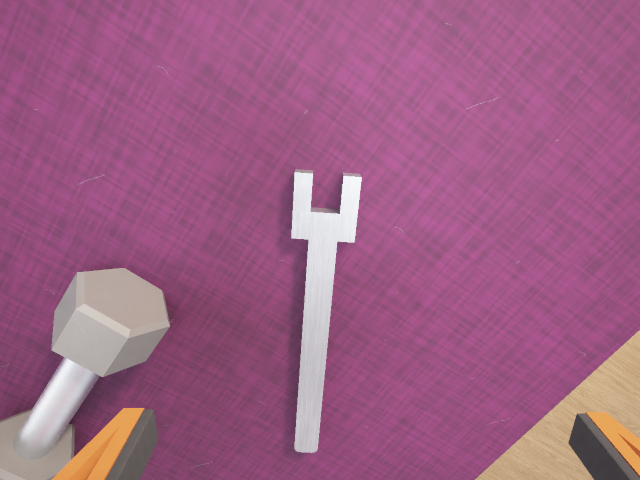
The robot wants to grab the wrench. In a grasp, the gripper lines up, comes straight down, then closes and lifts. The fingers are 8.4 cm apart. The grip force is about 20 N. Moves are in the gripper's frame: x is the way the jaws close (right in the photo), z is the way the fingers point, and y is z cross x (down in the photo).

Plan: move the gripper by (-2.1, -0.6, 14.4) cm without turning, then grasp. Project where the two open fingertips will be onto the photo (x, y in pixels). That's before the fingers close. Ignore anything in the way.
(217, 205) and (375, 207)

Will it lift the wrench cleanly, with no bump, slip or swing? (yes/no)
no

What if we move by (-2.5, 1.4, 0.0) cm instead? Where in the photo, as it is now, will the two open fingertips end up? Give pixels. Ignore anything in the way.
(46, 473) and (439, 476)

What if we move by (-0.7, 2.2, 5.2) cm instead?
(202, 358) and (448, 360)
